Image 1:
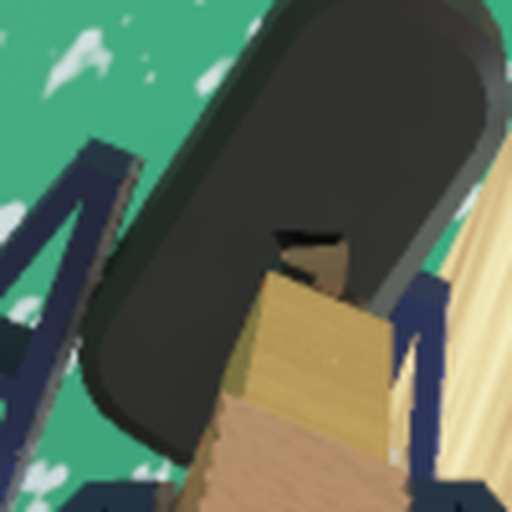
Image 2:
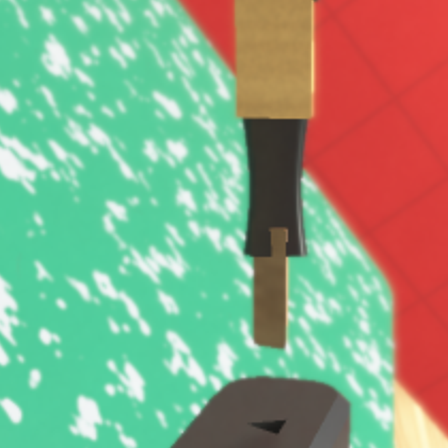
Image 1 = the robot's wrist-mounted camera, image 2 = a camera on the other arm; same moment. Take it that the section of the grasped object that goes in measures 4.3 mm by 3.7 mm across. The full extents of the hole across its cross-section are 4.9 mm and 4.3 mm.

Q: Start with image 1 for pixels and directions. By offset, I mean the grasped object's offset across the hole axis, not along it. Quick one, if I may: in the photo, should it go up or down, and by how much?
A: Down, 1.4 mm
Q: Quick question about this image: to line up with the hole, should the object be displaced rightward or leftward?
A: It should be displaced leftward.
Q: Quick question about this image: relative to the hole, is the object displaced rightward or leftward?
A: It's displaced rightward.
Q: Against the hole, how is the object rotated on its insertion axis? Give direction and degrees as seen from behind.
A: Anticlockwise 10°
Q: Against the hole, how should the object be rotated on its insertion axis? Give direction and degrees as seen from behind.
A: Clockwise 10°
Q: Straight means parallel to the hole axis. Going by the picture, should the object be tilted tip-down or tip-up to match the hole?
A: tip-up
